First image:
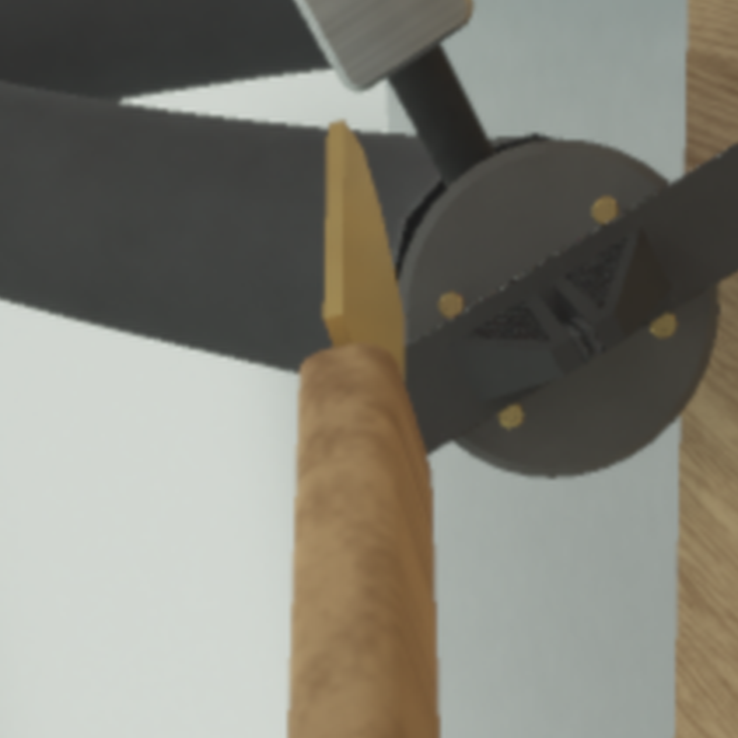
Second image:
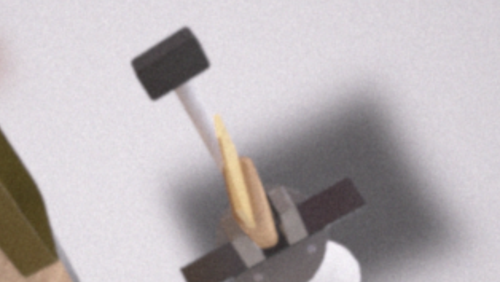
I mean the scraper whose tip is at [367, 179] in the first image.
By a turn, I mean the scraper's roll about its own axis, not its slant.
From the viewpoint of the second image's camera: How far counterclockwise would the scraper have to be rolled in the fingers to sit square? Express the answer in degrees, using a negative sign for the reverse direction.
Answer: 15

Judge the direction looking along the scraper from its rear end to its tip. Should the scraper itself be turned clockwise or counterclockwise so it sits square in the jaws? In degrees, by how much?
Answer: 15° clockwise
